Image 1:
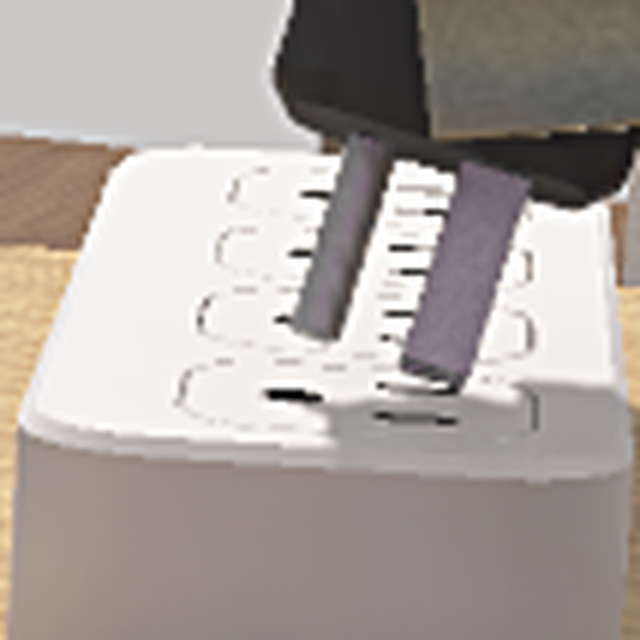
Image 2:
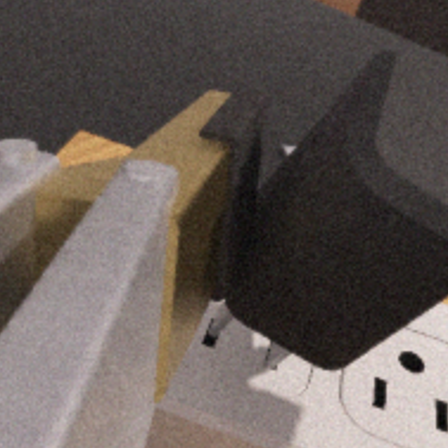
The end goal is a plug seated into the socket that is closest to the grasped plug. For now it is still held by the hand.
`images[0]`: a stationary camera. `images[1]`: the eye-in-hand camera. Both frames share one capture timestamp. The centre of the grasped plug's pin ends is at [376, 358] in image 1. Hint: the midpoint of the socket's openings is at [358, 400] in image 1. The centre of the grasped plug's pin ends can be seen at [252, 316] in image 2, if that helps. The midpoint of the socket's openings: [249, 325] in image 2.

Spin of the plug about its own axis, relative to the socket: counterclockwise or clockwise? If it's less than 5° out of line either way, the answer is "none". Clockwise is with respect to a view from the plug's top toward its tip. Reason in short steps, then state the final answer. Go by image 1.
Across its tip, its midline runs from [287, 330] to [465, 386]
Matched to the socket, that would run from [287, 330] to [465, 386]
So it's rolled about 0°
So: none
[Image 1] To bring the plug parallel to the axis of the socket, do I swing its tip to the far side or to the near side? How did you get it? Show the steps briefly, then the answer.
If it were straight, the plug would be seen about 79° from end-on
It's seen about 95° from end-on
Its top leans 95 - 79 = 16° to the far side, so its tip points to the near side
So: Far side
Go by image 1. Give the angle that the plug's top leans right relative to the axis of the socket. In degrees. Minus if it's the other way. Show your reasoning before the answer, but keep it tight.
Tip at [376, 358]
10 mm back along its center line: [410, 250]
If it were straight, that would be at [383, 246]
The difference has a component of 27.2 px right
At about 11.38 px/mm, that's 27.2 / 11.38 = 2.4 mm
Its top leans asin(2.4 / 10) = 14° that way, so its tip points left
So: 14
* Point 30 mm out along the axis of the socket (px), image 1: [379, 63]
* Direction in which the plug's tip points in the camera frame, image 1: [-0.30, 0.95, -0.06]
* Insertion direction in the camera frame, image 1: [-0.06, 0.98, 0.21]
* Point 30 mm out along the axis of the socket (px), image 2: [290, 211]
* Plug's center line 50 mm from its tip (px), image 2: [395, 184]
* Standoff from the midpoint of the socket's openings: 3.8 mm
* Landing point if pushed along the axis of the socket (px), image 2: [247, 330]
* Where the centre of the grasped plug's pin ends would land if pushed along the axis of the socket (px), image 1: [373, 401]
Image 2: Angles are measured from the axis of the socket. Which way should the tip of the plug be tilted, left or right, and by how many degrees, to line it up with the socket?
Right, 16 degrees
